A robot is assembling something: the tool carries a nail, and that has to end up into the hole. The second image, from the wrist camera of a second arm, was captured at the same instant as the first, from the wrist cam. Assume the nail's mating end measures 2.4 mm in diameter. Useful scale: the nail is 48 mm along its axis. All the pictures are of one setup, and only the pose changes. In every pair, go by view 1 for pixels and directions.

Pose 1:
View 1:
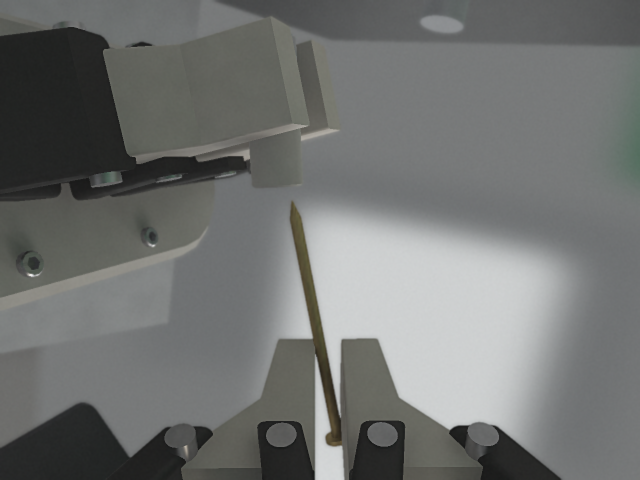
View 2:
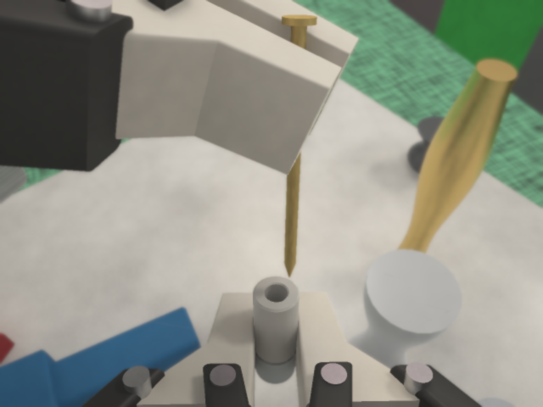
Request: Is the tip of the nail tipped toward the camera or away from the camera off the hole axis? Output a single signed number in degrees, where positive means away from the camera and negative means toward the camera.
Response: 3

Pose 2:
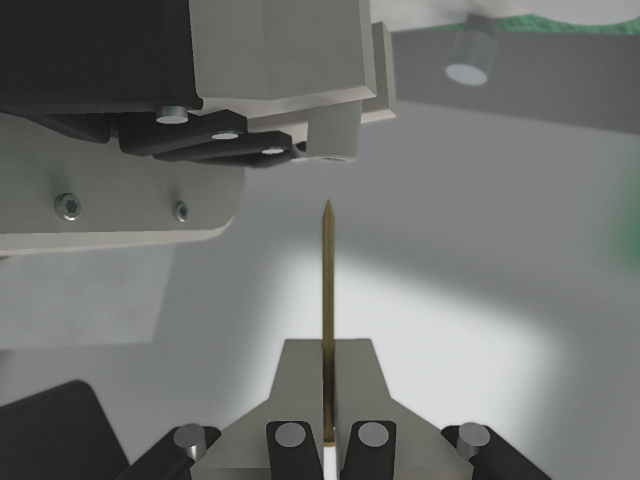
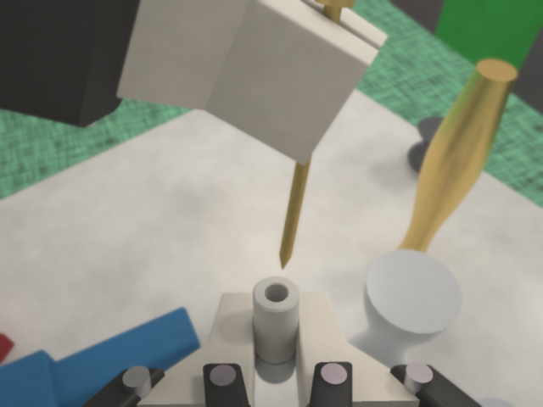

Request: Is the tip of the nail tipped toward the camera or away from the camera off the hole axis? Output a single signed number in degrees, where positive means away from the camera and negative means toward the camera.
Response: -6

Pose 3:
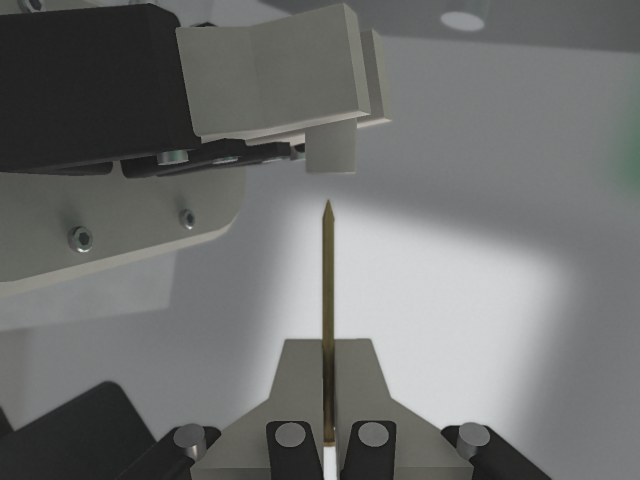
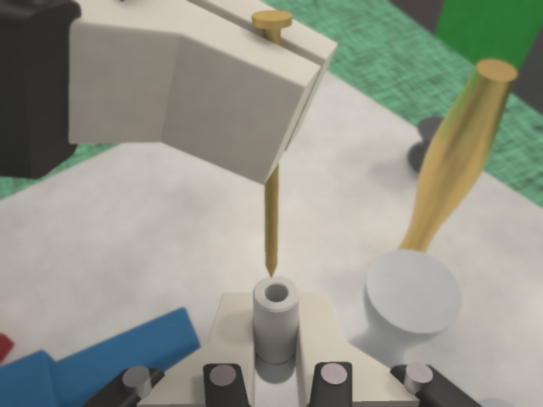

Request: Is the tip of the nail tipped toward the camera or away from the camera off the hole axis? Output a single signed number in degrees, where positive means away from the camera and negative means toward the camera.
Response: 0

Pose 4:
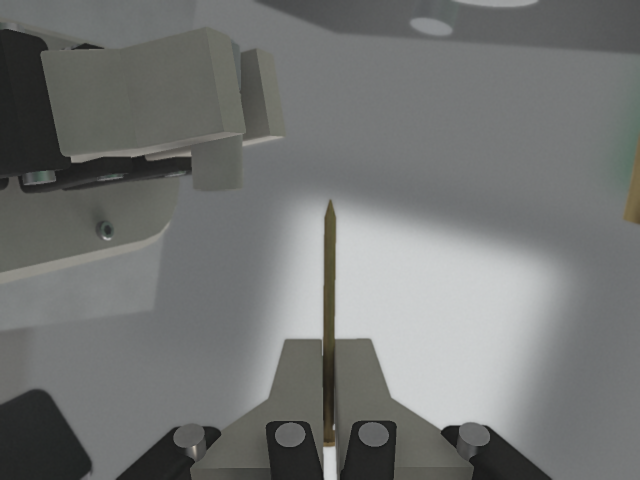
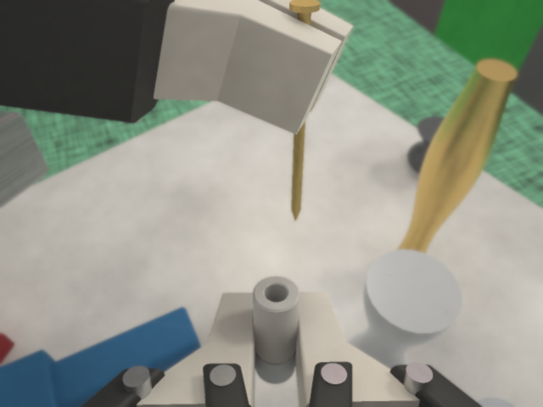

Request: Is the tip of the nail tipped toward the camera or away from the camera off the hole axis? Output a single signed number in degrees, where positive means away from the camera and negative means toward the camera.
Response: 0

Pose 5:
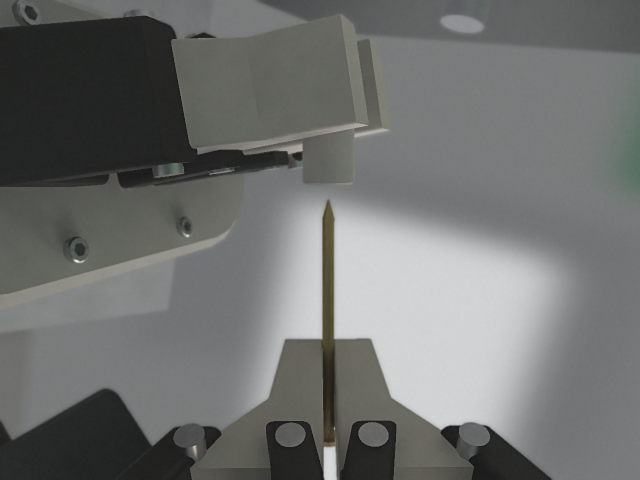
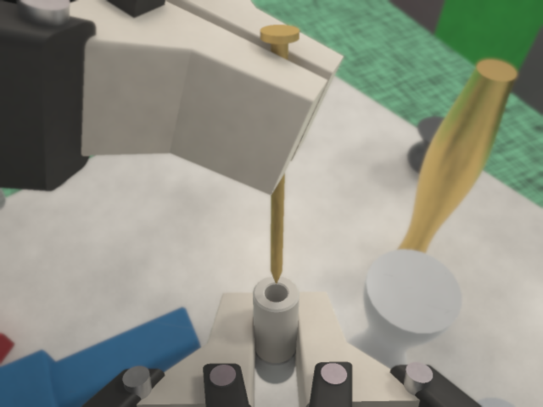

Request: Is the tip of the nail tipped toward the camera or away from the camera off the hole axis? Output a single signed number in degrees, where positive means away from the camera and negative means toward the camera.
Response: 0
